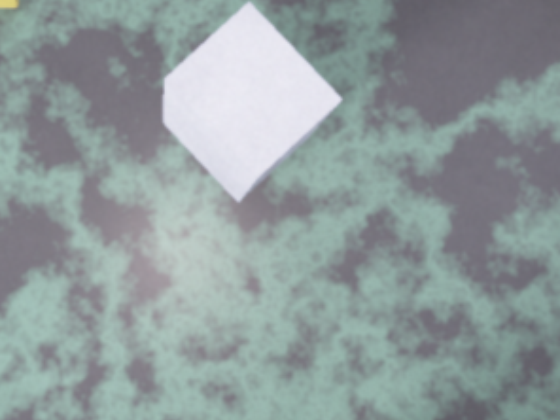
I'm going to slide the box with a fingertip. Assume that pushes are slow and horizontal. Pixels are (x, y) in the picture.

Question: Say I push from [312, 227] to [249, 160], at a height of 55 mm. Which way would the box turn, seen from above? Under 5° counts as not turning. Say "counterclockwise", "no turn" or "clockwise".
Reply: clockwise
